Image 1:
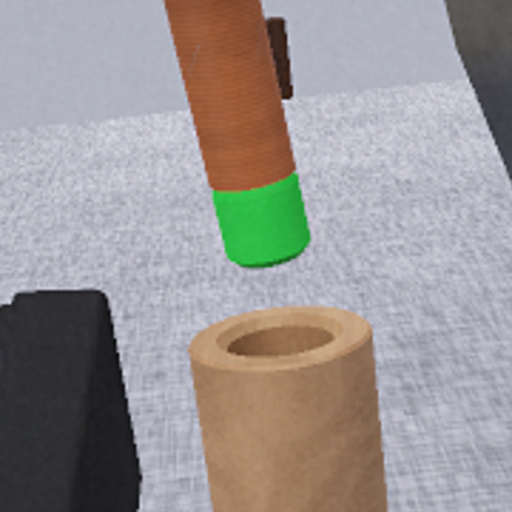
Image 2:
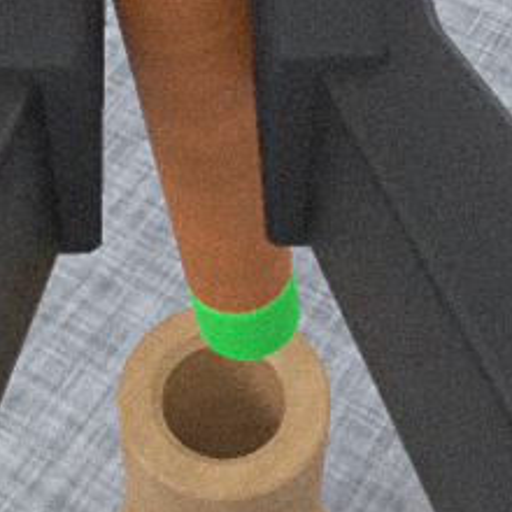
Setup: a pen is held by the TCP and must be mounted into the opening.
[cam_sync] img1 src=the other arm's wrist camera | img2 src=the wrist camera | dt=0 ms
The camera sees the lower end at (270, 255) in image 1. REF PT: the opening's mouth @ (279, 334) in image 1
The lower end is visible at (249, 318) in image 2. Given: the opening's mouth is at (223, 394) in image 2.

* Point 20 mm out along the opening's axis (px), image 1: (257, 152)
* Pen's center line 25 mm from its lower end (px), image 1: (218, 26)
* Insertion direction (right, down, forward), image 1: [0.09, 0.90, 0.42]
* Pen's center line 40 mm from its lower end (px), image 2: (189, 34)
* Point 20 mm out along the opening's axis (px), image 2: (224, 280)
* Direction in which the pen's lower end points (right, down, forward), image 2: [0.14, 0.68, 0.72]
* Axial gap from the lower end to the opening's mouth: 7.8 mm
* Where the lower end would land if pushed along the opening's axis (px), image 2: (248, 360)
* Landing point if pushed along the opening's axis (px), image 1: (278, 322)
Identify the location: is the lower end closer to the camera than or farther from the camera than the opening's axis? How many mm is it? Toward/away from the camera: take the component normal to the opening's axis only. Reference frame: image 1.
Farther, 4.3 mm
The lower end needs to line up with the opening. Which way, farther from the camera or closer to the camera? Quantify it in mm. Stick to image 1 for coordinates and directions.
Closer, 4.3 mm
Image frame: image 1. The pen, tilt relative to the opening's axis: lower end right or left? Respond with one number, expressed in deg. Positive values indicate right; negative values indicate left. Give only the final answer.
5.7
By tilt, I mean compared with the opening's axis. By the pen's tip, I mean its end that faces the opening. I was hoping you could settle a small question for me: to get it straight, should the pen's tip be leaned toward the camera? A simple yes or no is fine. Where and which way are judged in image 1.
Yes
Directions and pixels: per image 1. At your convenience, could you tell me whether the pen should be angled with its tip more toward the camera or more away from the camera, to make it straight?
Toward
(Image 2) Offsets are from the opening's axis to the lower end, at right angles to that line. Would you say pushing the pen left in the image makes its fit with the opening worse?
No
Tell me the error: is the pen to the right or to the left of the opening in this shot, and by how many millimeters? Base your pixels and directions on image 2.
To the right, 2.3 millimeters
